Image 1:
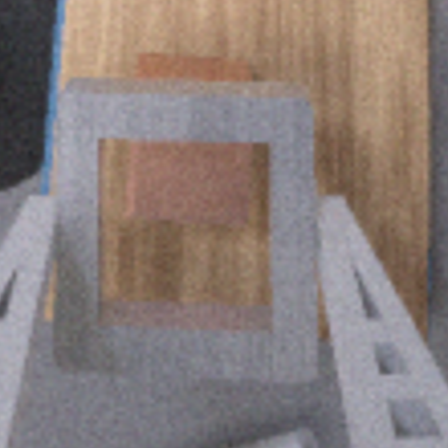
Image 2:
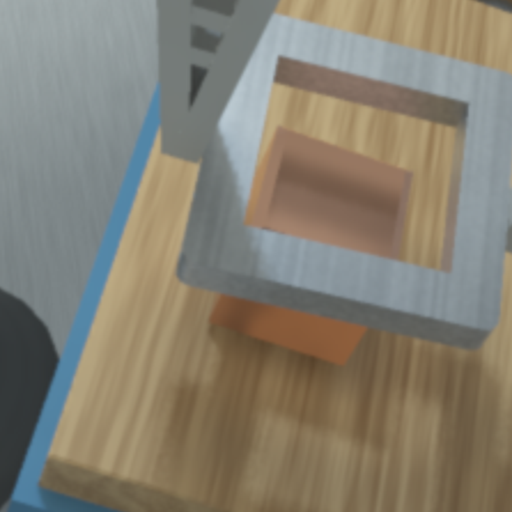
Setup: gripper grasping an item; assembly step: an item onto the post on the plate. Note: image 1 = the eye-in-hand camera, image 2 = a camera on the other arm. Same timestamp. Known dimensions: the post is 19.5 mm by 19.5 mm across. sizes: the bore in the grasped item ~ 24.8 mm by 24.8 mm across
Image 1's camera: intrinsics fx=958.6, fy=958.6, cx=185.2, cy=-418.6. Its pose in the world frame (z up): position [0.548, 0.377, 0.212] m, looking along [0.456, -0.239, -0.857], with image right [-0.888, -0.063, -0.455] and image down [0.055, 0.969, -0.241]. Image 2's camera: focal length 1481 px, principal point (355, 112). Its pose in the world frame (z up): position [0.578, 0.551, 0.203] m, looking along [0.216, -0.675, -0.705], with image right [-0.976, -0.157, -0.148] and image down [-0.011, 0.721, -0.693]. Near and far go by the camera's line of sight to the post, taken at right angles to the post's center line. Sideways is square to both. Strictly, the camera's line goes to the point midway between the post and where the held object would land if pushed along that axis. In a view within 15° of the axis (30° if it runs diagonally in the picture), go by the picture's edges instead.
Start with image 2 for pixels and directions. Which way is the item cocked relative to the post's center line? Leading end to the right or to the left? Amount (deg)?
2° right
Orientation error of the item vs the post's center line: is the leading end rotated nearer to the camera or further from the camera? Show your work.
If it were straight, the item would be seen about 41° from end-on
It's seen about 34° from end-on
Its rear end leans 41 - 34 = 7° nearer to the camera, so its leading end points further from the camera
So: further
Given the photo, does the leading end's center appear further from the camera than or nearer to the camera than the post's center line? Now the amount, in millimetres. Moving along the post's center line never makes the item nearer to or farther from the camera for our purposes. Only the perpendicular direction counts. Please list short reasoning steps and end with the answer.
Image 2: leading end at (350, 185), post at (337, 197)
Image 1: leading end at (187, 212), post at (190, 156)
Let g be the gap along the axis, d the offset away from image 2's camera, and s the offset to the right in image 2
s ≈ 0.8 mm
In image 2 it looks 2.0 mm out along the axis: 0.65 g + 0.76 d = 2.0
In image 1 it looks 7.1 mm out along the axis: 0.29 g - 0.91 d + 0.28 s = 7.1
Solving: g = 8.7 mm, d = -4.8 mm
So: 4.8 mm nearer
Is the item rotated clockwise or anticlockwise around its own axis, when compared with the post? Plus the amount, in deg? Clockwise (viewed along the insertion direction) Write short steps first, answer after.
Across its leading end, its midline runs from (202, 150) to (494, 220)
Matched to the post, that would run from (204, 142) to (493, 228)
So it's rolled about 4° anticlockwise
So: 4° anticlockwise
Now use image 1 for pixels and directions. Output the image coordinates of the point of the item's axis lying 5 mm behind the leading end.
(184, 230)
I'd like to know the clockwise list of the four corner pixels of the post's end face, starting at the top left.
(142, 94), (245, 102), (240, 219), (134, 211)
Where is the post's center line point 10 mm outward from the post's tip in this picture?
(190, 179)
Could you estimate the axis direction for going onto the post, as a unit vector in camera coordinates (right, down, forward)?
[0.00, 0.24, 0.97]
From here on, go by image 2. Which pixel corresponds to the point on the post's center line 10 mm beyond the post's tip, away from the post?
(361, 151)
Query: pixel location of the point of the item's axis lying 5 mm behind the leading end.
(359, 164)
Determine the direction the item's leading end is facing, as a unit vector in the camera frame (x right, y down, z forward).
[-0.23, 0.54, 0.81]
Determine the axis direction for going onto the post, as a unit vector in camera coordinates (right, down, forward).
[-0.31, 0.61, 0.73]
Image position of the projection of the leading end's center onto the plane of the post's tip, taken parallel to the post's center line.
(329, 225)
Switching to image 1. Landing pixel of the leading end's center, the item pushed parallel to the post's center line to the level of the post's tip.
(186, 189)
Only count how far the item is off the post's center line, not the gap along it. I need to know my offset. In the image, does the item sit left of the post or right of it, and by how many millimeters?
Left of it, 0.6 mm
